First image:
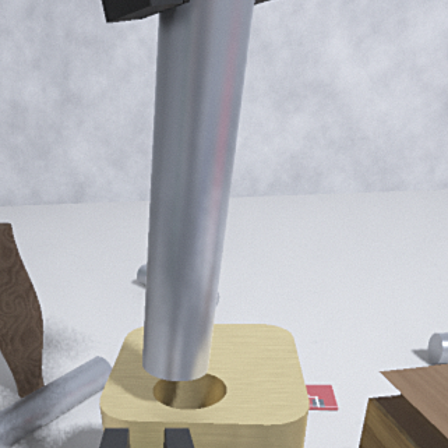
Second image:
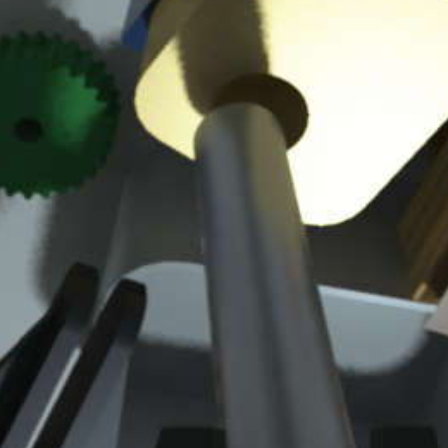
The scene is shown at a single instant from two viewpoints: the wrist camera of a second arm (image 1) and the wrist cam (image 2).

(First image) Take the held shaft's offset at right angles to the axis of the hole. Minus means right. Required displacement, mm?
-3.9 mm
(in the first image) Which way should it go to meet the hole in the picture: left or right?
Right
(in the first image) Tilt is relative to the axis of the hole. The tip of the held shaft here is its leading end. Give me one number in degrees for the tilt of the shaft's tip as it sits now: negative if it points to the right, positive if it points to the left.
+6°
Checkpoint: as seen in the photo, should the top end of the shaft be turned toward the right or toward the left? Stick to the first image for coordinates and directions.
left
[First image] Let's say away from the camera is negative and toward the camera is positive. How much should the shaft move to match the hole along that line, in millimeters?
-2.0 mm
